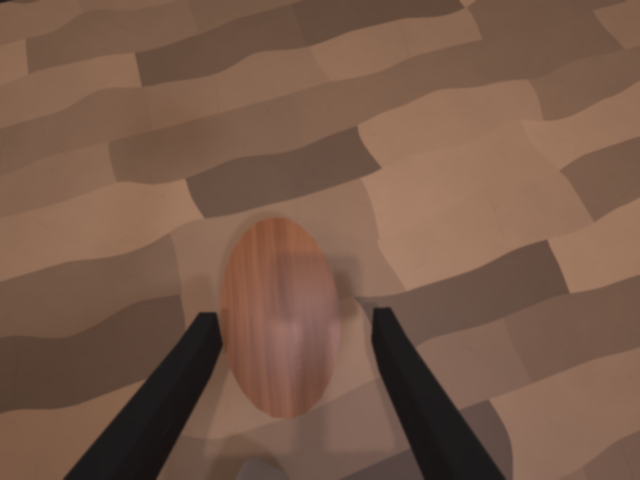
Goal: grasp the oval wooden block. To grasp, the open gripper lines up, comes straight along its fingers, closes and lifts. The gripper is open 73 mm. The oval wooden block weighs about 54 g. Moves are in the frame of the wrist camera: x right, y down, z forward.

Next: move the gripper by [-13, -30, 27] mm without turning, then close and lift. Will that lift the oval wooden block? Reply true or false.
true

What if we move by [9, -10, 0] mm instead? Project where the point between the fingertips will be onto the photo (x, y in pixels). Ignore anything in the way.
[315, 306]

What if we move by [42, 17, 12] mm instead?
[379, 353]

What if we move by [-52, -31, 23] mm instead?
[206, 259]

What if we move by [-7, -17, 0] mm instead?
[281, 292]

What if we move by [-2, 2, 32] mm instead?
[297, 314]

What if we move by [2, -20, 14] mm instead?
[302, 281]

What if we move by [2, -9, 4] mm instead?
[300, 307]
